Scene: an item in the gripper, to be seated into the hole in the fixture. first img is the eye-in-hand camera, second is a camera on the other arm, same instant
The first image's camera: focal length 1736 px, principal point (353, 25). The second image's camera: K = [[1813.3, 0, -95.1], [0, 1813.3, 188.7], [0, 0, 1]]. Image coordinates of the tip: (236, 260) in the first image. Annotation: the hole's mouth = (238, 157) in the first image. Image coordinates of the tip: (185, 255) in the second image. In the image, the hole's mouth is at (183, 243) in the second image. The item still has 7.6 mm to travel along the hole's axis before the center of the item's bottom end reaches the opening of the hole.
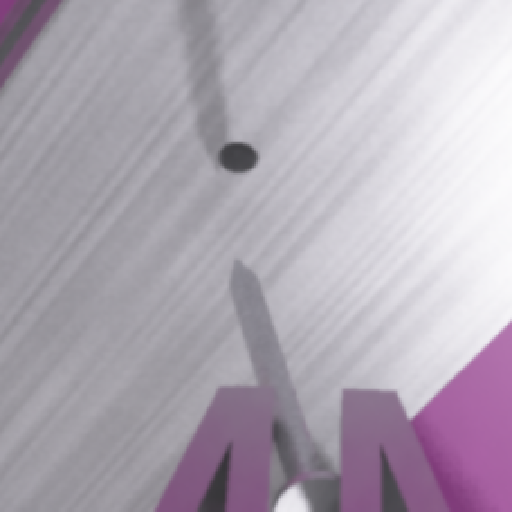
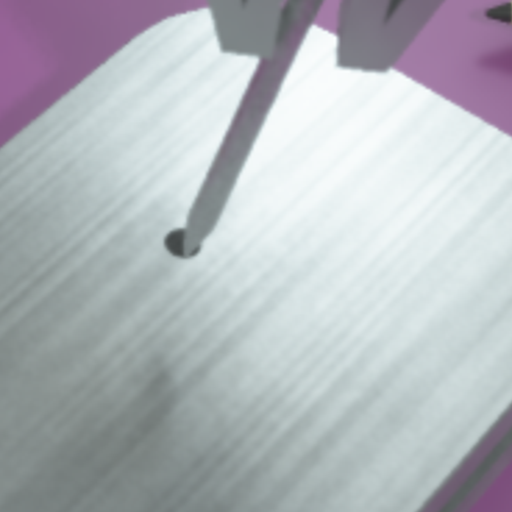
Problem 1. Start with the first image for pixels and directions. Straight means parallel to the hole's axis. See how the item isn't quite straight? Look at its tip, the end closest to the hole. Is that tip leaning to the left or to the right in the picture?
Left
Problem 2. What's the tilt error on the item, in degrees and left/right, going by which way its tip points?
12° left
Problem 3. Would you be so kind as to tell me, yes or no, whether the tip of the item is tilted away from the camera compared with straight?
Yes
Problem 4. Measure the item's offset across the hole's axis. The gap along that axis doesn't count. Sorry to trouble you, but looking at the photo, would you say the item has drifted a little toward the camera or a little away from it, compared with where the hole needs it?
away
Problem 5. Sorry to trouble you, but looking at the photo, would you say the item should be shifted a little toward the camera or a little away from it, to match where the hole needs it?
toward
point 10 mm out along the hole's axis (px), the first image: (232, 218)
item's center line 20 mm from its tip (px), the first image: (269, 364)
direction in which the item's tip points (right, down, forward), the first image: [-0.22, -0.39, 0.90]
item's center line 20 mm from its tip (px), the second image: (251, 115)
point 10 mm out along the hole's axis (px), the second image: (192, 186)
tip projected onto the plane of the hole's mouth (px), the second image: (178, 297)
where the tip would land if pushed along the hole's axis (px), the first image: (240, 213)
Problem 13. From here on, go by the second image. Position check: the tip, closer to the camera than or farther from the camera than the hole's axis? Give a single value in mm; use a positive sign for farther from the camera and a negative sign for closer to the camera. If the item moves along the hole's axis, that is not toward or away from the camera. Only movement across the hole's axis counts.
-8.0
